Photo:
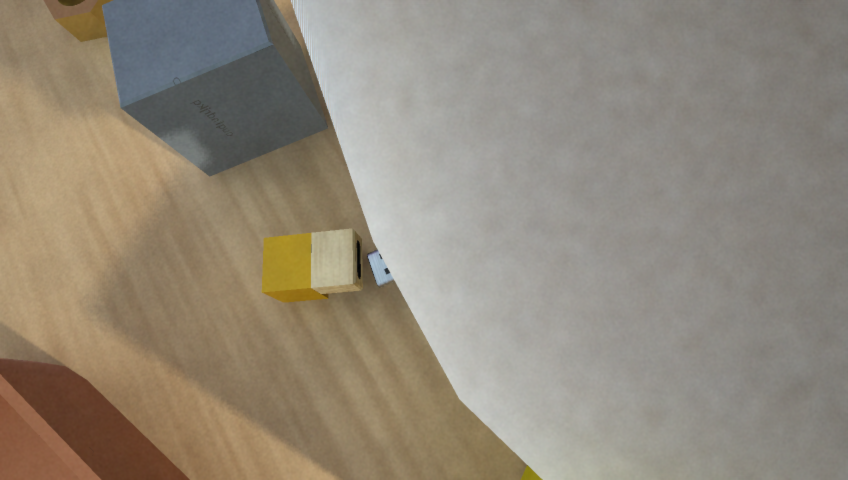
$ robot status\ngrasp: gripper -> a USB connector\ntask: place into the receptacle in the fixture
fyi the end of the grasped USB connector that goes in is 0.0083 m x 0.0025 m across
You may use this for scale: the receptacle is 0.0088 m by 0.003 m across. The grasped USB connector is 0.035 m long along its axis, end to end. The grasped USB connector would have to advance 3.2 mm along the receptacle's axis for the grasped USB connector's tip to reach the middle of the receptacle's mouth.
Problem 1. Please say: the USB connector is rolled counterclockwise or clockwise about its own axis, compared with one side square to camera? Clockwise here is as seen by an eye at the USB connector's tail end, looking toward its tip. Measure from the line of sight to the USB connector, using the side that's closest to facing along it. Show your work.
Across its tip, its midline runs from (367, 254) to (378, 287)
Square to the camera, that would run from (365, 253) to (381, 288)
So it's rolled about 20° clockwise
Answer: clockwise

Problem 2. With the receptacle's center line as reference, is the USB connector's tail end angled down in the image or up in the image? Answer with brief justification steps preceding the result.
Tip at (373, 270)
10 mm back along its center line: (414, 252)
If it were straight, that would be at (418, 266)
The difference has a component of 14.7 px up in the image
At about 4.68 px/mm, that's 14.7 / 4.68 = 3.1 mm
Its tail end leans asin(3.1 / 10) = 18° that way, so its tip points down in the image
Answer: up

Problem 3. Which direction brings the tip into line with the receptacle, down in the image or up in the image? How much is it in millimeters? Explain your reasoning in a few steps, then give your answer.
Tip at (373, 270), receptacle at (358, 259)
Gap along the axis ≈ 3.2 mm
Pushed straight in, it lands at (359, 272)
Its miss has a component of 12.5 px down in the image
Scale that way ≈ 4.59 px/mm
Offset = 12.5 / 4.59 = 2.7 mm
Answer: 2.7 mm up
